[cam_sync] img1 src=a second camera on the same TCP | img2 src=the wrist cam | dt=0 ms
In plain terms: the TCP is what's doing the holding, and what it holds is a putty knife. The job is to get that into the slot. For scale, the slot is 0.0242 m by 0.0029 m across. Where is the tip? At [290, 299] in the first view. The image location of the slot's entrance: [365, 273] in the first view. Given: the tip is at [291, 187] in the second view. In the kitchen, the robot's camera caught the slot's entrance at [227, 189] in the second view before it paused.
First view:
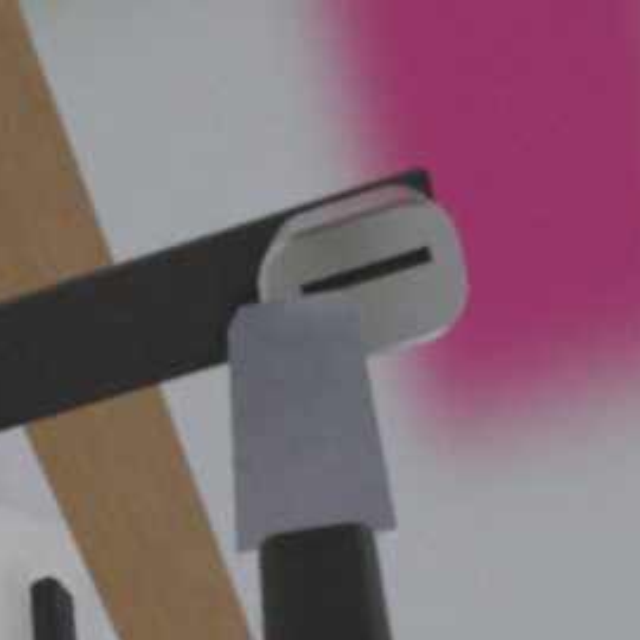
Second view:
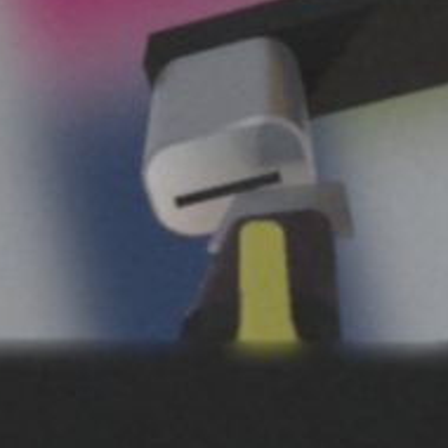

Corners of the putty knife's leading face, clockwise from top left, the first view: [240, 306], [338, 290], [339, 293], [241, 309]
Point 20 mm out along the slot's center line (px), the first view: [369, 287]
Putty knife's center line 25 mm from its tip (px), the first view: [298, 376]
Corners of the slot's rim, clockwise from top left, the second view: [172, 197], [279, 170], [282, 182], [176, 208]
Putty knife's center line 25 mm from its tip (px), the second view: [288, 203]
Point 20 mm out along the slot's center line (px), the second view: [227, 236]
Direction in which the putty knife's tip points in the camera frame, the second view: [0.11, -0.10, 0.99]
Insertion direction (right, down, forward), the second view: [0.03, -0.45, 0.89]
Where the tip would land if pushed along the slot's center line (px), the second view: [289, 175]
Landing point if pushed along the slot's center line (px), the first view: [290, 295]

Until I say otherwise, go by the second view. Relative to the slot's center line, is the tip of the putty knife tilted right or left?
Right

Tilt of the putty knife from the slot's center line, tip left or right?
Right

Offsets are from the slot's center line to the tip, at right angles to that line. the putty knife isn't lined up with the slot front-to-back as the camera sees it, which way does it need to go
back, away from the camera

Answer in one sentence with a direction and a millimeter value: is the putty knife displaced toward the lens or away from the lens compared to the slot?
It is displaced 2.9 mm toward the lens.

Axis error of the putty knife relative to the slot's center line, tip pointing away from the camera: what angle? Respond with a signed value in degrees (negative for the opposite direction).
21

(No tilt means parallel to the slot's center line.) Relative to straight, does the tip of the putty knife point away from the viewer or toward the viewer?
away

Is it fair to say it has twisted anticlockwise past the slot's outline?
No

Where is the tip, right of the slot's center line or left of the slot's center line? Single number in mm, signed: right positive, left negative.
13.8

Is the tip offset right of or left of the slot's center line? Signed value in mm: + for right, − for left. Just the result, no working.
13.8

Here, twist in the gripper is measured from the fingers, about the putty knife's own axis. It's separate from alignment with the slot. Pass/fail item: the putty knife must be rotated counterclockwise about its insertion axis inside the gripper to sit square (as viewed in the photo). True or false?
False

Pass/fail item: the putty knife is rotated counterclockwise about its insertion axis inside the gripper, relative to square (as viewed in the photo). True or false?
True

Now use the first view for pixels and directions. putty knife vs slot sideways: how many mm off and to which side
13.5 mm, left

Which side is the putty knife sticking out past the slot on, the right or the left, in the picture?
left
